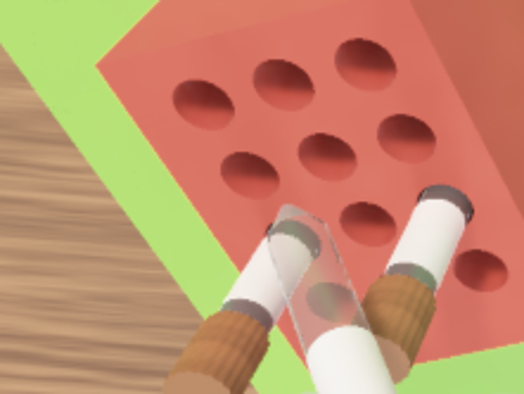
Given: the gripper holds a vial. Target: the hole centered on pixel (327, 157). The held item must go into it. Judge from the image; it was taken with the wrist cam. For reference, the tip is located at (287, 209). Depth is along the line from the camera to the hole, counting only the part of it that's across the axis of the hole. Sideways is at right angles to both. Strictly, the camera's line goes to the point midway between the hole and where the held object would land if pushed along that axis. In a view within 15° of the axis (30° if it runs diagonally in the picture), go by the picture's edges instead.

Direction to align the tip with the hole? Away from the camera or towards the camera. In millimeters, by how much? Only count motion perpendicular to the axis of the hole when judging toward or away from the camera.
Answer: 8.2 mm away
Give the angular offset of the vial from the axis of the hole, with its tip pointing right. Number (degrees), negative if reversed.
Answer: -27
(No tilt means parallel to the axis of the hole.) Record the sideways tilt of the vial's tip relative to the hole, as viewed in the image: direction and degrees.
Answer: Left, 27°
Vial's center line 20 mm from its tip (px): (318, 292)
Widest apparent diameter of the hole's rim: 62 px
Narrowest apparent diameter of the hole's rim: 45 px
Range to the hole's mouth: 22.5 cm
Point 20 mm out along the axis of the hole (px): (281, 232)
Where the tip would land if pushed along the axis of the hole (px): (343, 121)
